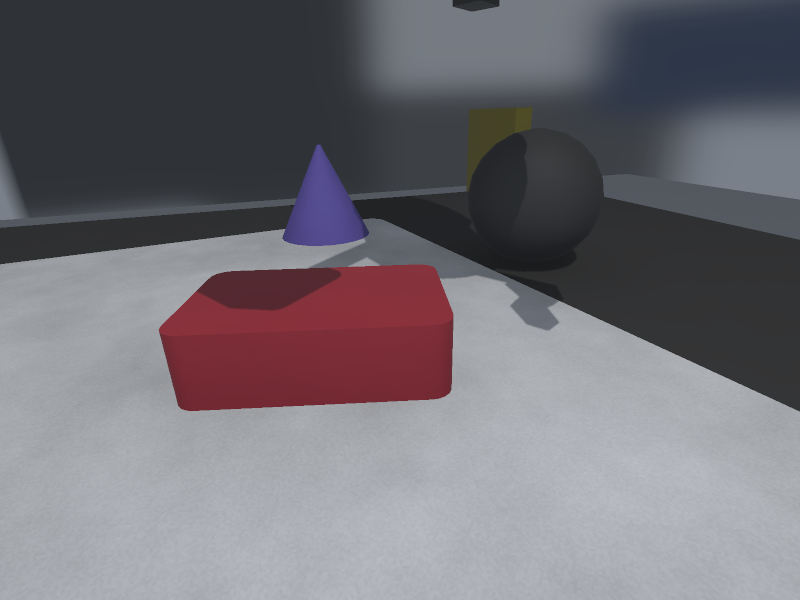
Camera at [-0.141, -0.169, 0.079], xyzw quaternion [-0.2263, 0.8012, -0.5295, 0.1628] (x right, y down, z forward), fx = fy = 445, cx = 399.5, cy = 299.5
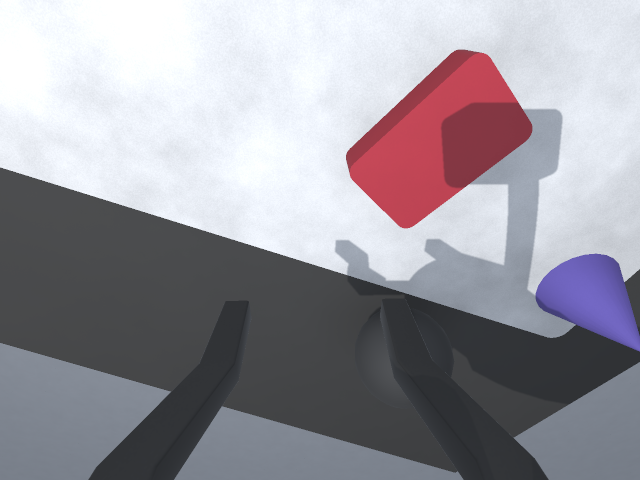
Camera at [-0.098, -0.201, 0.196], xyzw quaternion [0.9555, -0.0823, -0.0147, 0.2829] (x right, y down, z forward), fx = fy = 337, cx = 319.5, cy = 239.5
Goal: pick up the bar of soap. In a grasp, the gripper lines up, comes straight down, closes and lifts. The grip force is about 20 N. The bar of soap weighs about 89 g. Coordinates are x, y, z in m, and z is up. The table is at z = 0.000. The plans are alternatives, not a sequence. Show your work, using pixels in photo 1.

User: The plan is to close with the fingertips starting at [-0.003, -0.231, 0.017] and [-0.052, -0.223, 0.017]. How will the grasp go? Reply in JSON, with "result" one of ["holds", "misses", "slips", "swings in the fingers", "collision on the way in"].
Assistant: Open fingertips: [141, 333] and [220, 389]
Their height above the table: 0.017 m
Way in: clear.
The fingers overlap it by 0.008 m from their tips.
They meet a corner or a slope.
That's too steep for friction to hold.
Answer: {"result": "slips"}

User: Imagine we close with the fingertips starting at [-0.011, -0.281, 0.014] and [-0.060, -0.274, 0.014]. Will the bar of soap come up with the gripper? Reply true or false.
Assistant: Open fingertips: [278, 294] and [366, 328]
Their height above the table: 0.014 m
Way in: a finger hits the bar of soap at [264, 271].
Answer: false
